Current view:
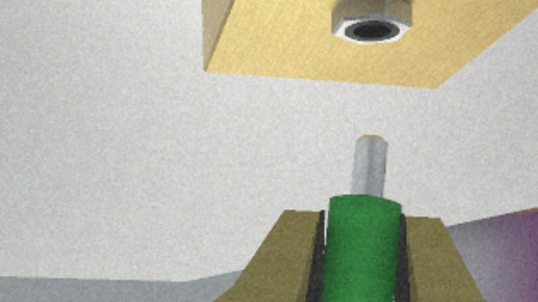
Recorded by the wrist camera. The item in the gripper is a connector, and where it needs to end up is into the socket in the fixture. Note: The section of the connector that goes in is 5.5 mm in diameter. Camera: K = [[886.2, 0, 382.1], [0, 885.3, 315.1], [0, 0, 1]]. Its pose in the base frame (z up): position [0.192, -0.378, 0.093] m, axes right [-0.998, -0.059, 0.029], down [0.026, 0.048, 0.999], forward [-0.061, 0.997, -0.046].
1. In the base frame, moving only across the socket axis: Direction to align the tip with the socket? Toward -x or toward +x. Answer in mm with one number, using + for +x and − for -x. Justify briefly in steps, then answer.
Move to the right ≈ 0.4 mm, along [-1.00, -0.06, 0.00]
Move further from the camera ≈ -12.5 mm, along [-0.06, 1.00, 0.00]
x: 0.4 × -1.0 + -12.5 × -0.06 = 0.4 mm
Answer: +0.4
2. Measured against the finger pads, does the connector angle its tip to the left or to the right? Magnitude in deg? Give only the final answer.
3° right
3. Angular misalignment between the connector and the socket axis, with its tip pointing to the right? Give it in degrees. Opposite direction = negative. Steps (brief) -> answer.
Tip at [372, 137]
20 mm back along its center line: [360, 257]
If it were straight, that would be at [375, 258]
The difference has a component of 14.9 px to the left
At about 6.11 px/mm, that's 14.9 / 6.11 = 2.4 mm
Its tail end leans asin(2.4 / 20) = 7° that way, so its tip points to the right
Answer: +7
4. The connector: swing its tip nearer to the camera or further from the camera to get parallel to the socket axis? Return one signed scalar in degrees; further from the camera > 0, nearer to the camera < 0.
-2
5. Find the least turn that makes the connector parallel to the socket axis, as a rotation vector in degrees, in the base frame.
[-2, -7, 0]
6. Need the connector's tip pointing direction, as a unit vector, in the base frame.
[-0.12, 0.03, -0.99]
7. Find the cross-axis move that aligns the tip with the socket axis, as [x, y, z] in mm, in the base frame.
[0.3, -12.5, 0.0]
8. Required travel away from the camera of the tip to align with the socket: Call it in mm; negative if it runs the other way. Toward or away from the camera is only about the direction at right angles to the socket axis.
-12.5
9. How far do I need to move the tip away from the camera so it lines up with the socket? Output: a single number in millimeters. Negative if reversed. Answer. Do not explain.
-12.5
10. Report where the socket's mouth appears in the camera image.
[371, 31]
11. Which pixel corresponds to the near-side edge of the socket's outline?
[371, 24]
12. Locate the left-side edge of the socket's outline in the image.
[352, 31]
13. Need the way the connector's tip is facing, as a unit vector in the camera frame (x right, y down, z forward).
[0.09, -0.99, 0.08]
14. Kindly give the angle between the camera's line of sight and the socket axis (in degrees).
70
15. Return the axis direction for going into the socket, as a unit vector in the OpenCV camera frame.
[-0.03, -1.00, 0.05]
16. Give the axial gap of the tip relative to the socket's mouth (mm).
13.2
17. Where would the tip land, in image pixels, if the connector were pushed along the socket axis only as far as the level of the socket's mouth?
[369, 59]
